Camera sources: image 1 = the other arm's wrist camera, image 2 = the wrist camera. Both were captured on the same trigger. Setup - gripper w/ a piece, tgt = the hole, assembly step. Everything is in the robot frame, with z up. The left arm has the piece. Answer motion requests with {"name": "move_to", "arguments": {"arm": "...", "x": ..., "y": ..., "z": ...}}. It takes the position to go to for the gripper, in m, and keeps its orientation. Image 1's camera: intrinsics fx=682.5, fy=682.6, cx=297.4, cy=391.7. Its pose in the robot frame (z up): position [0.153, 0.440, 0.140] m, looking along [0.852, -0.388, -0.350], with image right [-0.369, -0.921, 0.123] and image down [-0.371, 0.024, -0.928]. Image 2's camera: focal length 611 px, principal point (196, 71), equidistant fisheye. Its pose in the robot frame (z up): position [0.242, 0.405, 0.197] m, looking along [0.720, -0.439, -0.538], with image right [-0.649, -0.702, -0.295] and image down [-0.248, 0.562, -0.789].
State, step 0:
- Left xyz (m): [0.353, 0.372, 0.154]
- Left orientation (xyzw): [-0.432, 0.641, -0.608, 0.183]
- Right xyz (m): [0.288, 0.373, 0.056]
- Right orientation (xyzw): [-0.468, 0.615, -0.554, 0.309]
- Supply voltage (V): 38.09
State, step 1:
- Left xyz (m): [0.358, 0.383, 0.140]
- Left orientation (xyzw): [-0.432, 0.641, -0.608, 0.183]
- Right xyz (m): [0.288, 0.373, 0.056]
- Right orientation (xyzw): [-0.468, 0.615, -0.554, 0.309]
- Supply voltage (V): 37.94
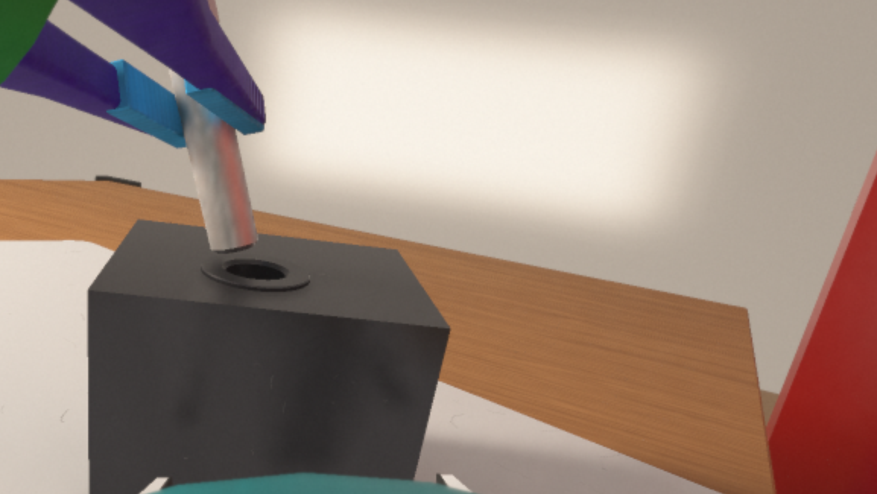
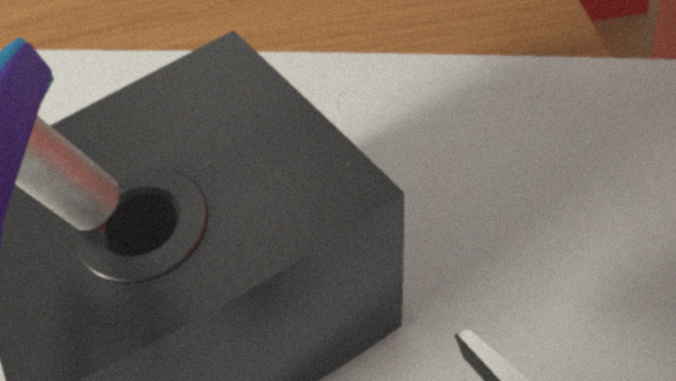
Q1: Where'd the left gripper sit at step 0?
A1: [0.353, 0.372, 0.154]
